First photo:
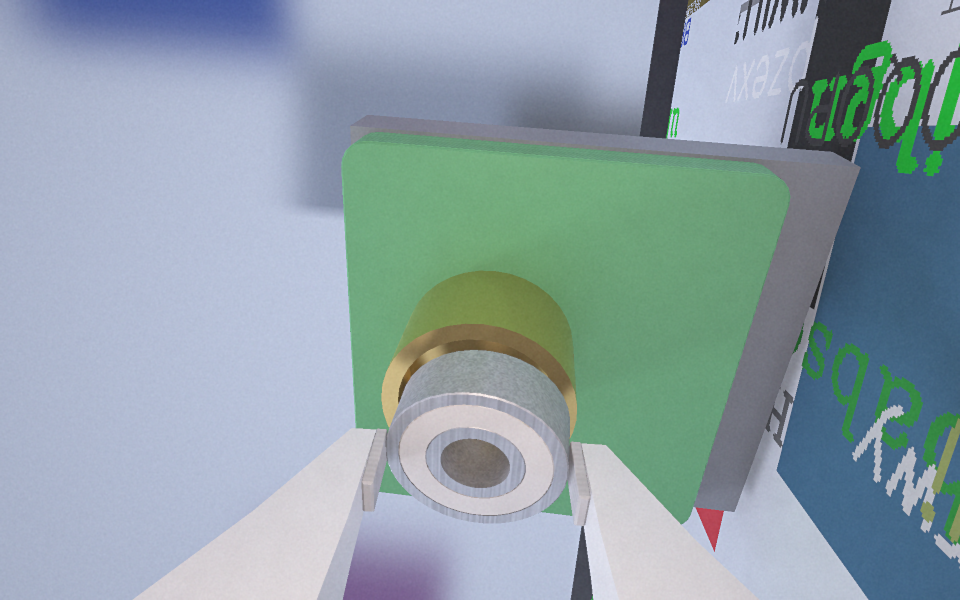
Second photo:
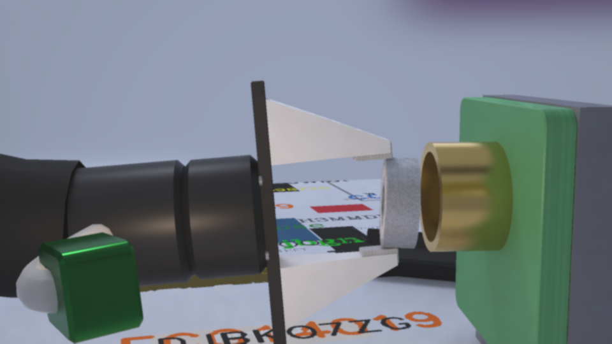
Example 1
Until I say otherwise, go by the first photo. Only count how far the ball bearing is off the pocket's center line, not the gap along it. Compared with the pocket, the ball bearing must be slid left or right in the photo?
Left
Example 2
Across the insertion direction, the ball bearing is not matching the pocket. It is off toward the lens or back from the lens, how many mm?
Toward the lens, 3.6 mm.
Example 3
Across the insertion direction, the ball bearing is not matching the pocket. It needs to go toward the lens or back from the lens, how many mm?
Back from the lens, 3.6 mm.
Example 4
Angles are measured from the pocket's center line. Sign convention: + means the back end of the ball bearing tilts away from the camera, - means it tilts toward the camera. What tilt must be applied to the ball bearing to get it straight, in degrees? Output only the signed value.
-5
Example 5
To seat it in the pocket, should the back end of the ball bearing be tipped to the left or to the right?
right
